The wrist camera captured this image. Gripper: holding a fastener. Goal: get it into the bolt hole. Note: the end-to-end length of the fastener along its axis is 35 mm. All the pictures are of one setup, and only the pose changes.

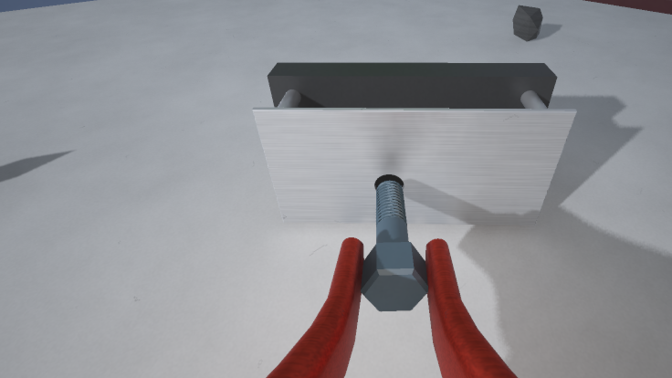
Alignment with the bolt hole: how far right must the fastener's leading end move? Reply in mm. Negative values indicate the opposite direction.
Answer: -0.2
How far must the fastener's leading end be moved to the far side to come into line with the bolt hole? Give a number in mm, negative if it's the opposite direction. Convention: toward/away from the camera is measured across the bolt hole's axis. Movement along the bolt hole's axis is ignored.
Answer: 3.1
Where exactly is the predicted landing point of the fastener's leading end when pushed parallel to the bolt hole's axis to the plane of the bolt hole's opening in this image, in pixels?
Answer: (389, 178)
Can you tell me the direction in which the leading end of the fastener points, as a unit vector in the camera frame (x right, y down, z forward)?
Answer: [-0.03, -0.50, 0.87]

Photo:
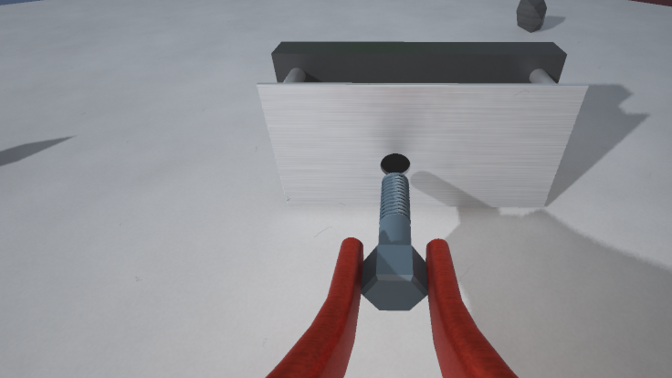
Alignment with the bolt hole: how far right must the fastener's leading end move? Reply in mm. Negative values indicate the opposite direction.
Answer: 0.0
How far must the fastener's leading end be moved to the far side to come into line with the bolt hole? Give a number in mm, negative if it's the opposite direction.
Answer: 0.0
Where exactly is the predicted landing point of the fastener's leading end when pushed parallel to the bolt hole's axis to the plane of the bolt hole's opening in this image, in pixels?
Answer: (395, 165)
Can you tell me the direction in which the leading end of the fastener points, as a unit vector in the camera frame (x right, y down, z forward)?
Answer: [0.02, -0.60, 0.80]

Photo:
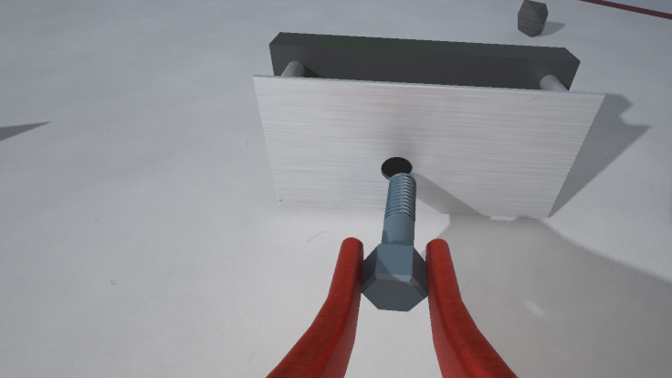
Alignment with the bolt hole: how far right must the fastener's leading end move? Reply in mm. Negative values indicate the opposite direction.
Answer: -1.7
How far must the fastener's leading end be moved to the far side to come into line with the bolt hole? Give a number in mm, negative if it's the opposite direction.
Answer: -2.6
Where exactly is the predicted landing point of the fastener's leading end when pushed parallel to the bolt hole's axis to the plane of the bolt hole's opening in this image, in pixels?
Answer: (402, 176)
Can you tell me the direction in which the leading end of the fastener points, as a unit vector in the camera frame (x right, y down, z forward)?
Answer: [0.09, -0.59, 0.80]
